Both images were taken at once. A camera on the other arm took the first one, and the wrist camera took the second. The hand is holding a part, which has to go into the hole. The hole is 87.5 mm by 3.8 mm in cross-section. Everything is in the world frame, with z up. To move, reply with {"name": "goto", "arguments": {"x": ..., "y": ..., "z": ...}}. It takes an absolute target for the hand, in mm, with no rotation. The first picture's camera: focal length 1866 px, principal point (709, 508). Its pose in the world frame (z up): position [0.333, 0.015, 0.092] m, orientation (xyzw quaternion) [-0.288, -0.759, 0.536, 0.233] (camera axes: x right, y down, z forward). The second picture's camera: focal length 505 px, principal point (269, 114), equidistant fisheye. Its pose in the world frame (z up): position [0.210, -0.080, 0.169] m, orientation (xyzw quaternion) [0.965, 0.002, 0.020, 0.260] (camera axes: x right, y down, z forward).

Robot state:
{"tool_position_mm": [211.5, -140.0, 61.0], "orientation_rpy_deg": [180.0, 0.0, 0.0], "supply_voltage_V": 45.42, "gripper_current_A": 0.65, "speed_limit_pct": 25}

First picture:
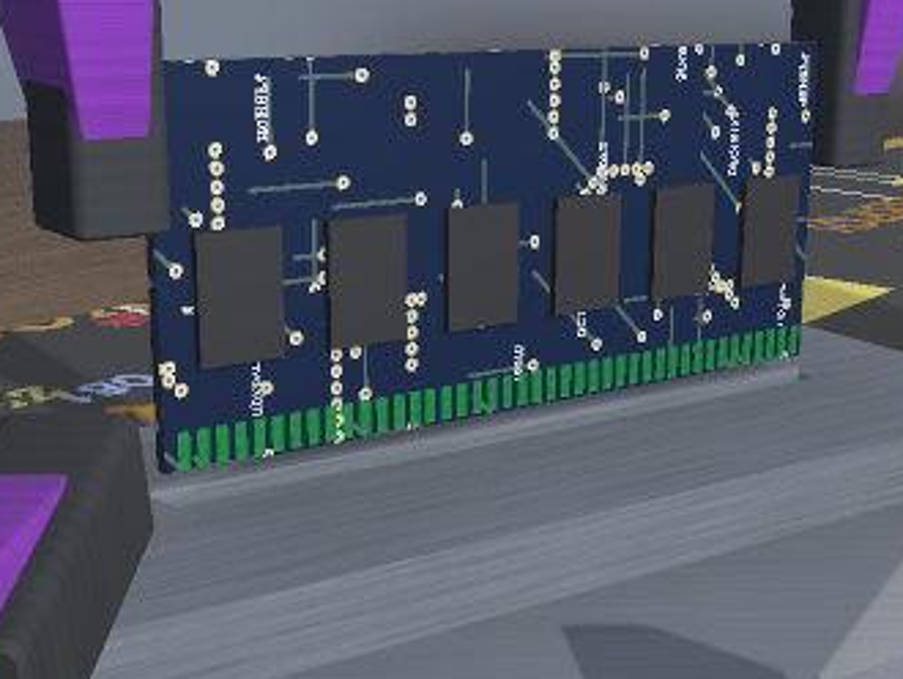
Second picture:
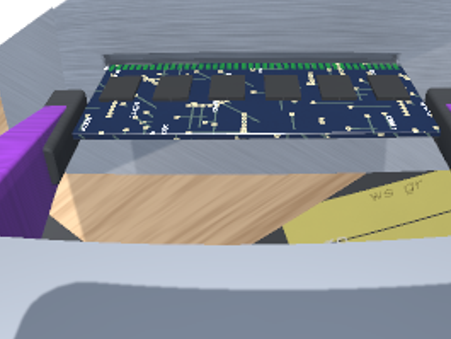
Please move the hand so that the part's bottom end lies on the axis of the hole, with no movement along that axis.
{"name": "goto", "arguments": {"x": 210.2, "y": -139.4, "z": 61.0}}
